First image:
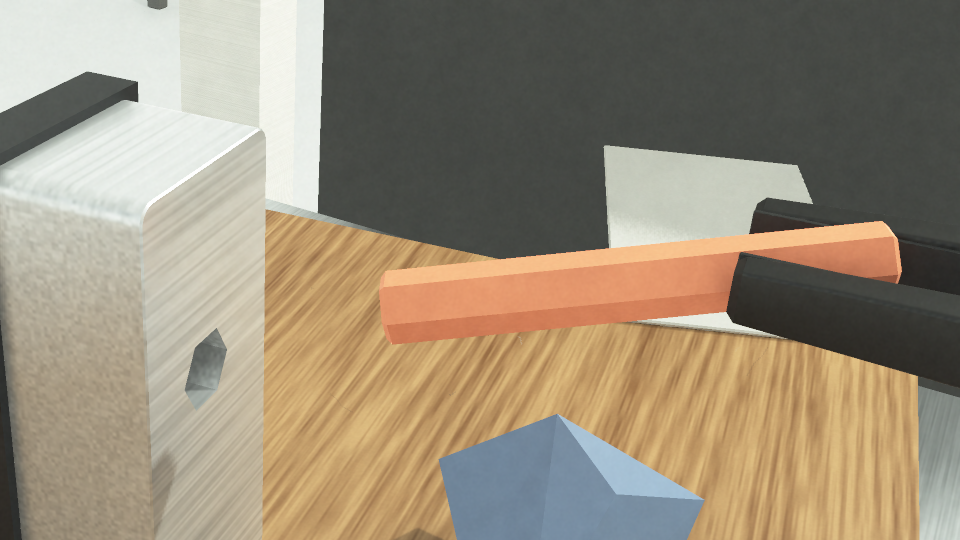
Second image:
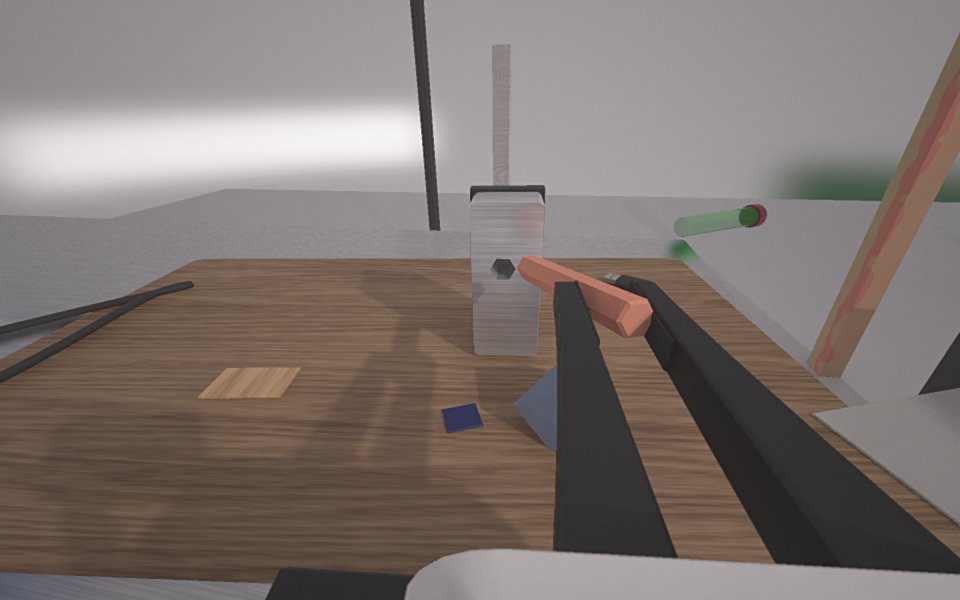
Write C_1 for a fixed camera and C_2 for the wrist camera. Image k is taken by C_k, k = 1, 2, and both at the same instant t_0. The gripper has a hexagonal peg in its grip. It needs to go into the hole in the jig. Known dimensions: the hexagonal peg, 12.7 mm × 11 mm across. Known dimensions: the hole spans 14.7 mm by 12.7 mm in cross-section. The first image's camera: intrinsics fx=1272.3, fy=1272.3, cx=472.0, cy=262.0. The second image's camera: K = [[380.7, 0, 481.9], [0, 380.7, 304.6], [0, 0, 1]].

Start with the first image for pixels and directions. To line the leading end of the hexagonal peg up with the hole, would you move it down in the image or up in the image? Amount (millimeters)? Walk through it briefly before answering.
Tip at [383, 308], hole at [206, 369]
Gap along the axis ≈ 26.9 mm
Pushed straight in, it lands at [242, 273]
Its miss has a component of 101.4 px up in the image
Scale that way ≈ 5.78 px/mm
Offset = 101.4 / 5.78 = 17.5 mm
So: down, 17.5 mm
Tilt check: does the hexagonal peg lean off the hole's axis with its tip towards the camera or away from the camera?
towards
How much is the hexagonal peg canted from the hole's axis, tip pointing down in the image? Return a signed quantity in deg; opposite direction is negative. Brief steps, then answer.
Tip at [383, 308]
50 mm back along its center line: [677, 279]
If it were straight, that would be at [671, 378]
The difference has a component of 101.6 px up in the image
At about 6.05 px/mm, that's 101.6 / 6.05 = 16.8 mm
Its rear end leans asin(16.8 / 50) = 20° that way, so its tip points down in the image
So: 20
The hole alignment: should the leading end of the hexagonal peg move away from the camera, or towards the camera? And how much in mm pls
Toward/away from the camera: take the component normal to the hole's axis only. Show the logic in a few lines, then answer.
The first image: tip at [383, 308], hole at [206, 369]
The second image: tip at [528, 266], hole at [502, 269]
Let g be the gap along the axis, d the offset away from the first image's camera, and s the offset downward in the first image
s ≈ -17.5 mm
In the first image it looks 25.7 mm out along the axis: 0.91 g + 0.42 d + 0.02 s = 25.7
In the second image it looks 12.3 mm across the axis (right is positive): 0.86 d - 0.51 s = 12.3
Solving: g = 26.8 mm, d = 3.9 mm
So: towards, 3.9 mm
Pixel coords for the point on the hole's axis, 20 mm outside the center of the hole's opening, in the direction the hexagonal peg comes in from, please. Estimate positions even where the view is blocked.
[312, 397]
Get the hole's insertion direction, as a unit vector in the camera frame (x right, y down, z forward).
[-0.94, -0.22, 0.25]
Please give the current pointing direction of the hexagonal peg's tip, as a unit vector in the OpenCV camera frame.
[-0.99, 0.10, 0.05]
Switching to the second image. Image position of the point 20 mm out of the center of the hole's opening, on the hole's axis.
[502, 283]
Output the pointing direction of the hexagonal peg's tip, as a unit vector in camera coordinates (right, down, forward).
[-0.25, -0.27, 0.93]
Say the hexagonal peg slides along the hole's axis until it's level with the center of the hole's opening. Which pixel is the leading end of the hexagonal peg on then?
[526, 248]
